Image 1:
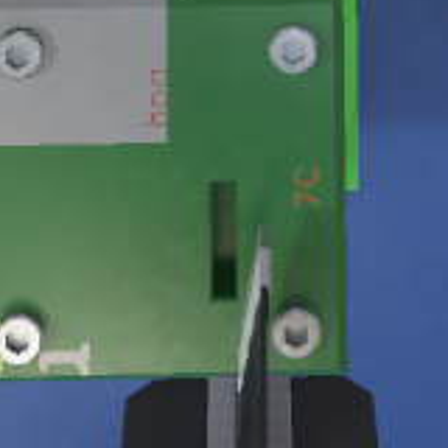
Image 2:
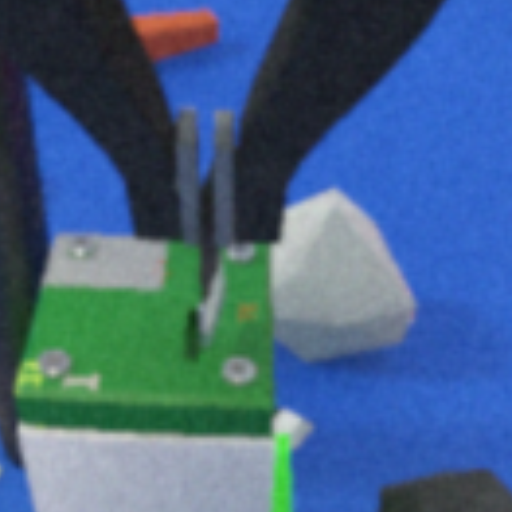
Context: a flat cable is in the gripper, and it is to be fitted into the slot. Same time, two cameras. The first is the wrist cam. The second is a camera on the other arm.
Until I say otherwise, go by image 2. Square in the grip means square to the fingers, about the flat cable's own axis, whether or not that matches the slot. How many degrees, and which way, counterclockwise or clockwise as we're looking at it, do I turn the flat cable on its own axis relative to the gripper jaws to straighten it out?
11 degrees counterclockwise

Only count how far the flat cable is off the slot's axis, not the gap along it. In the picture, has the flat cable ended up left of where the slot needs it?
No

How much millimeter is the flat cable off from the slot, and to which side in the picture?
3.1 mm to the right

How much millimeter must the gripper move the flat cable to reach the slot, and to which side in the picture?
3.1 mm to the left

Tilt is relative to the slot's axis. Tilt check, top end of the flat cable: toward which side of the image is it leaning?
Left

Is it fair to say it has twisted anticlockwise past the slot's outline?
No

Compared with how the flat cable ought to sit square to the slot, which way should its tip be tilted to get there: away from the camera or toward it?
Toward it

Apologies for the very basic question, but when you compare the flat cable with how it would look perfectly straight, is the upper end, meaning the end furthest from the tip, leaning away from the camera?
No

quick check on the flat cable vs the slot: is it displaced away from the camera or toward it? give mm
toward the camera, 1.7 mm
